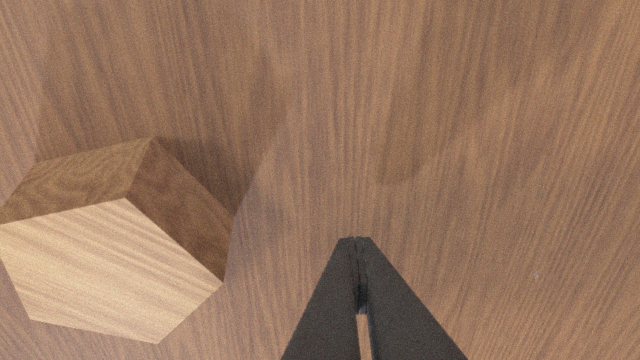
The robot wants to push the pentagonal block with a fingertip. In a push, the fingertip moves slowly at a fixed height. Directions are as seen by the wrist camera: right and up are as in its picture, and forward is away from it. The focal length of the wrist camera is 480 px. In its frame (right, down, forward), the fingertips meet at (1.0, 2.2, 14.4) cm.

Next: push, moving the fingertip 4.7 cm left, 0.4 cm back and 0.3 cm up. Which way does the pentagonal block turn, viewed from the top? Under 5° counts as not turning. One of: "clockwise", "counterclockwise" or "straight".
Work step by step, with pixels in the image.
The push goes from (354, 251) to (195, 243).
In the image, it goes mostly left.
The center of mass is at (121, 244).
The push's line passes through the center of mass.
Pushing left, through the center of mass, slides it with almost no turn.
Answer: straight
